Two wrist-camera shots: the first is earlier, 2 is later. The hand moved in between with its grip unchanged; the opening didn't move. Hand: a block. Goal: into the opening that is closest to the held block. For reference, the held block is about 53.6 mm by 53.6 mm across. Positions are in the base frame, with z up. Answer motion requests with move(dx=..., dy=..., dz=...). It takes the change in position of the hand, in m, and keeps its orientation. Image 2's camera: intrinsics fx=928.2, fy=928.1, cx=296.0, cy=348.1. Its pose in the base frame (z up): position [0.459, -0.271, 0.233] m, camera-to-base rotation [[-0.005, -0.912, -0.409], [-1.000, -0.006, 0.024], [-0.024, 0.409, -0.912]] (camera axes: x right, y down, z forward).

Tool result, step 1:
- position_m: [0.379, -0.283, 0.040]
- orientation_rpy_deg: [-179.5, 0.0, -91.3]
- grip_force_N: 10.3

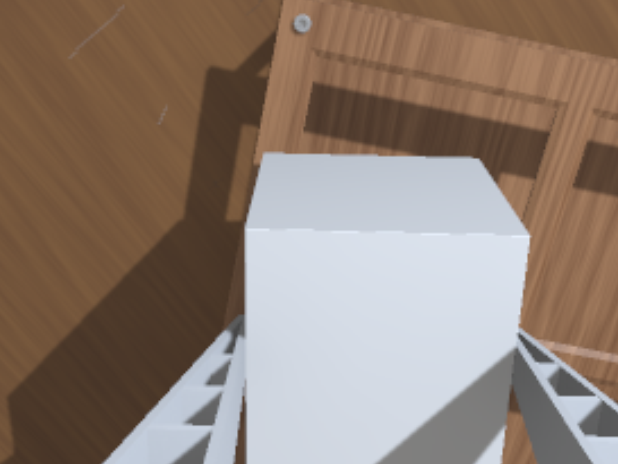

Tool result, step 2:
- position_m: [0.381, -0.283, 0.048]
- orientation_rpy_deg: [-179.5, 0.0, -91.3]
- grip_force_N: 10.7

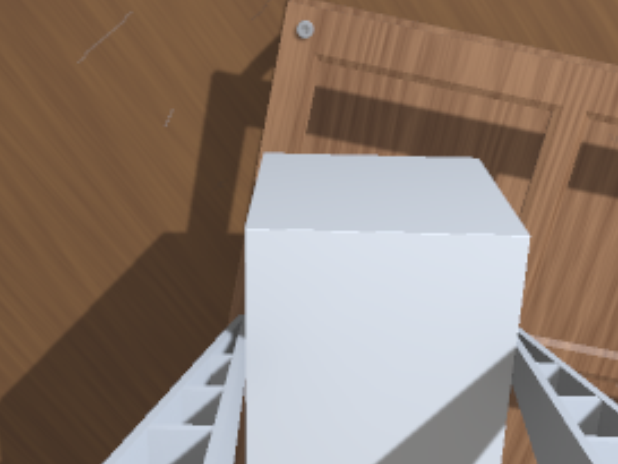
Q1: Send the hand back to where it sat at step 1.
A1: move(dx=-0.002, dy=0.000, dz=-0.008)
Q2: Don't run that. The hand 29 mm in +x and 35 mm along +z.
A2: move(dx=0.029, dy=0.000, dz=0.035)
